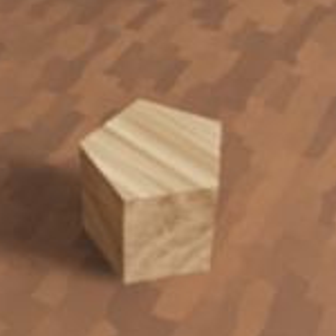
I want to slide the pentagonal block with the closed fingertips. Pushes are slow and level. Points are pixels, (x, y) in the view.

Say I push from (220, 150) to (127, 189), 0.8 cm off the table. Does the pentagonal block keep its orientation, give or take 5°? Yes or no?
No
